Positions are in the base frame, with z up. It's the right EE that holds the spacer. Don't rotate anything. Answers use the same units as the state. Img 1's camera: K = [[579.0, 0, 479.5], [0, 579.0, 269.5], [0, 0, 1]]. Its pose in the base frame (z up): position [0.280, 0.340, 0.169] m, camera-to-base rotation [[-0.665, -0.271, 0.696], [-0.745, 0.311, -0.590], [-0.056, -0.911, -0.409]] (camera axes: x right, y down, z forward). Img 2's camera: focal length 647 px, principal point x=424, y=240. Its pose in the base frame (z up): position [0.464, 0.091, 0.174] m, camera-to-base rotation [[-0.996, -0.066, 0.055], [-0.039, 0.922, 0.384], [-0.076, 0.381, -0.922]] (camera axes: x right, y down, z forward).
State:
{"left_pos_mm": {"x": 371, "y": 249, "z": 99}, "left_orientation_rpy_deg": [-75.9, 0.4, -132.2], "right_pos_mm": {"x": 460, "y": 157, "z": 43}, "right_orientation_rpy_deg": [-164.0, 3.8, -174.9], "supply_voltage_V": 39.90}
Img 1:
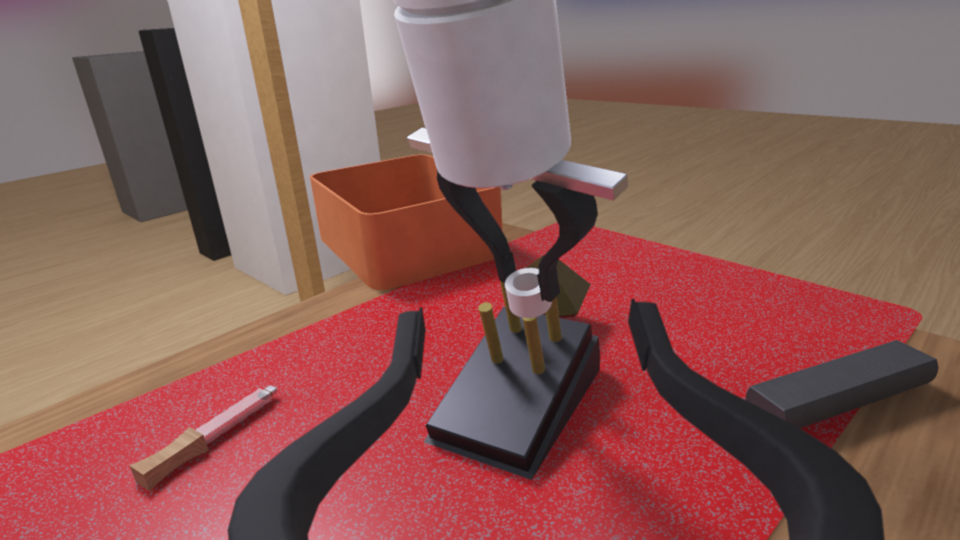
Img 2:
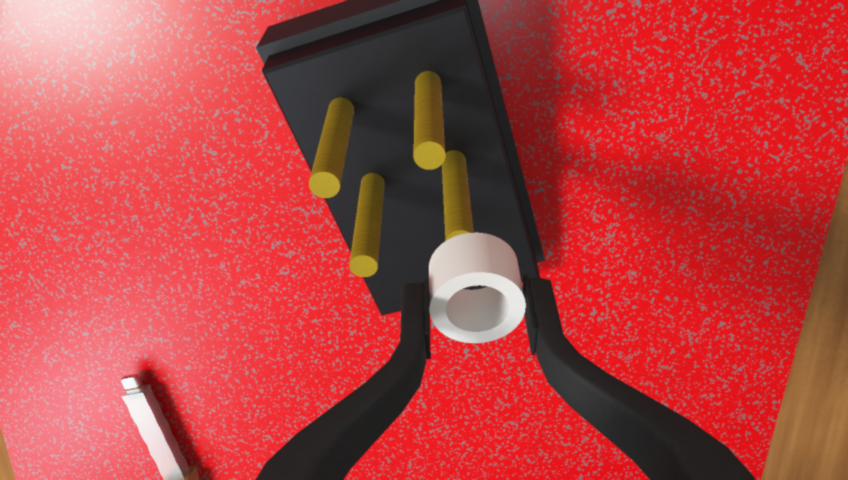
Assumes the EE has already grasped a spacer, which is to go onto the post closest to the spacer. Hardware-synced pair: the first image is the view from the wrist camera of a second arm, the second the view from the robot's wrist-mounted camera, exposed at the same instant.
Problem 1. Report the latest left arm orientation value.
[-75.9, 0.4, -132.2]
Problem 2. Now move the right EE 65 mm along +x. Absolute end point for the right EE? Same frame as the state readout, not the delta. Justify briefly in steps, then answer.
Now at {"x": 460, "y": 157, "z": 43}
Move by {"x": 65, "y": 0, "z": 0}
x: 460 + 65 = 525
y: 157 + 0 = 157
z: 43 + 0 = 43
Answer: {"x": 525, "y": 157, "z": 43}
